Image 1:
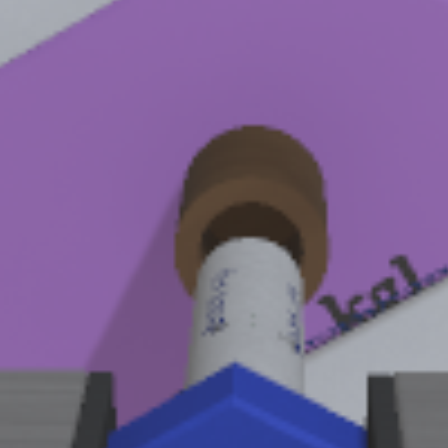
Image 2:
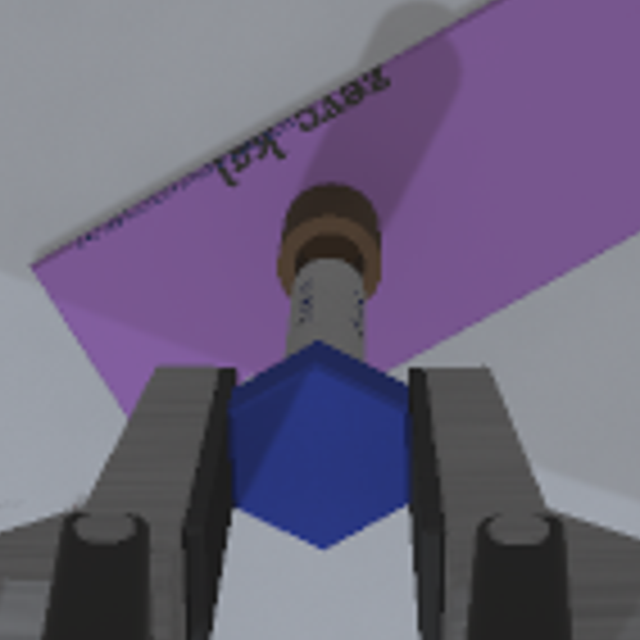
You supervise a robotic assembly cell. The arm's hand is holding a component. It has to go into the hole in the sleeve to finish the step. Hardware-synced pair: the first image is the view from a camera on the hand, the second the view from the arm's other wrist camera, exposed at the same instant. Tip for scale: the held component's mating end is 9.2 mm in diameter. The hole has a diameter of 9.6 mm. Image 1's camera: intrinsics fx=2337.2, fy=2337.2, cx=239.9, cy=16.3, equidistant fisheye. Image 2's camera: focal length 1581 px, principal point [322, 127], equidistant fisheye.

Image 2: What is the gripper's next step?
It's lined up and straight, so slide it straight in.
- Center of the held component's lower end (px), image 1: [249, 288]
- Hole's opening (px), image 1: [251, 252]
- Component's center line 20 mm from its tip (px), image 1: [245, 365]
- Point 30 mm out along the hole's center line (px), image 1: [246, 362]
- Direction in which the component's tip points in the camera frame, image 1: [0.02, -0.19, 0.98]
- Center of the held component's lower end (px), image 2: [328, 292]
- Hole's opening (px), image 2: [329, 267]
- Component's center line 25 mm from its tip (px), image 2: [325, 358]
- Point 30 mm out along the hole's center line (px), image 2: [326, 338]
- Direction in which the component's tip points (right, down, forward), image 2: [0.02, -0.20, 0.98]
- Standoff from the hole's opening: 1.13 cm
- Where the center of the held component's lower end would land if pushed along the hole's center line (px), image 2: [329, 268]
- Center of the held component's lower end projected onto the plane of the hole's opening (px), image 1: [251, 250]
